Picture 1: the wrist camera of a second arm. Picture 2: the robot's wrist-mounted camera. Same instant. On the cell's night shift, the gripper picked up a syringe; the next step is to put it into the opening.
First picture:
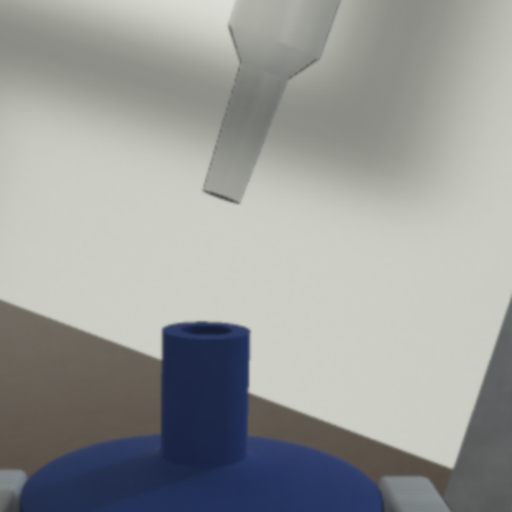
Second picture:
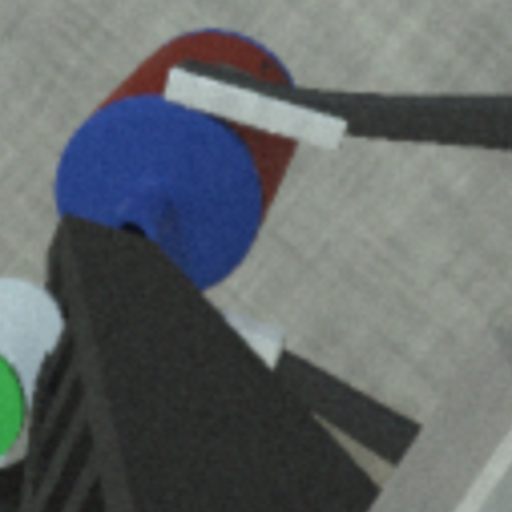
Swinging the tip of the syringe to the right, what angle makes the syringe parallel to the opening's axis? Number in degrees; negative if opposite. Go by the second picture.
6
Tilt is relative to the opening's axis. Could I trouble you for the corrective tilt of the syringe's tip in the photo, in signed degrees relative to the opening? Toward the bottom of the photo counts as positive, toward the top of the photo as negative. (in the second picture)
-17°
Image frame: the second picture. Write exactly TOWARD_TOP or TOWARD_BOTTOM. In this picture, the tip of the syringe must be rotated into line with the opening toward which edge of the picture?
TOWARD_TOP
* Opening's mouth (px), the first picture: (206, 329)
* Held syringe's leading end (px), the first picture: (221, 197)
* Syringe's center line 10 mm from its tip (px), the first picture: (252, 104)
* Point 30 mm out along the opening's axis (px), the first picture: (211, 51)
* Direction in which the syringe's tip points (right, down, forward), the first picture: [-0.33, 0.92, 0.23]
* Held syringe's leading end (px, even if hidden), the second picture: (132, 268)
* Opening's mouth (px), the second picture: (131, 236)
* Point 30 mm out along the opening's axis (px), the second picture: (84, 304)
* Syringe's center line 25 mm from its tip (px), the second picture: (108, 287)
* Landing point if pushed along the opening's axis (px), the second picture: (153, 236)
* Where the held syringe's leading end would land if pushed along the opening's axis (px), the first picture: (217, 337)
